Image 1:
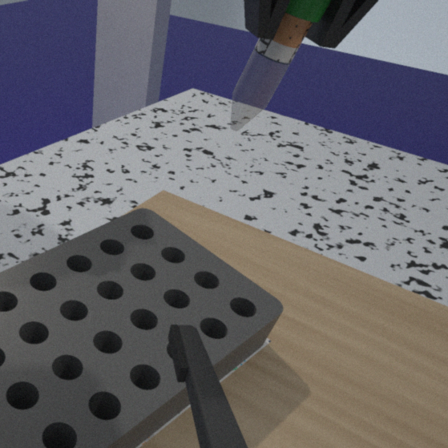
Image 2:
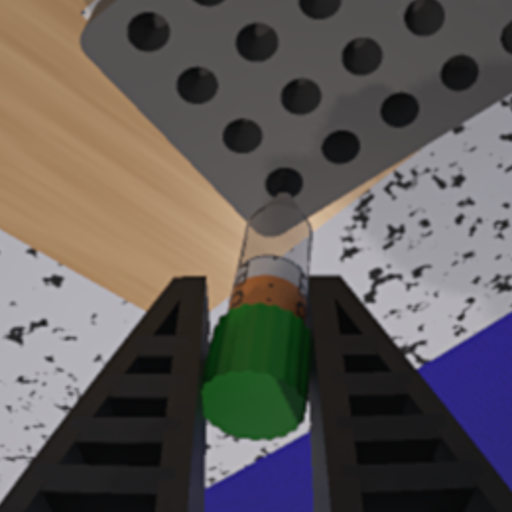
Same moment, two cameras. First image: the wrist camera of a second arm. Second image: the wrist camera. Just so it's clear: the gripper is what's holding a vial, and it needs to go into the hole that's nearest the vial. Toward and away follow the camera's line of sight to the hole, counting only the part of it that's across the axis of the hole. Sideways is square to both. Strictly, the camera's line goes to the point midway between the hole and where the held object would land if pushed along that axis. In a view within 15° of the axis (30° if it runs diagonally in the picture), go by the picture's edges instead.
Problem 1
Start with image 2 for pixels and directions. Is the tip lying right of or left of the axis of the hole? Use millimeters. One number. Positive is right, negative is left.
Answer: +0.9

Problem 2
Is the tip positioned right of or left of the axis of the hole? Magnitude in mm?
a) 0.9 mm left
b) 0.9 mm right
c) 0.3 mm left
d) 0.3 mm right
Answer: b
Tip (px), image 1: (234, 129)
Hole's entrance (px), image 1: (176, 298)
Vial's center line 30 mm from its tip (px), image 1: (283, 35)
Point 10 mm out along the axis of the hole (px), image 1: (182, 282)
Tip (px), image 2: (284, 199)
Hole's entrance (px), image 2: (257, 42)
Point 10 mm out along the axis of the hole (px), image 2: (258, 55)
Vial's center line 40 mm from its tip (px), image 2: (259, 358)
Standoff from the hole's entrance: 81.8 mm
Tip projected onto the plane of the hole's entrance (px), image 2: (260, 42)
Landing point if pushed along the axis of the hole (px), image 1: (174, 298)

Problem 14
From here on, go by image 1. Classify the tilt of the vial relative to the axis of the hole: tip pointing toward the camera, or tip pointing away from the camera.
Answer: Toward
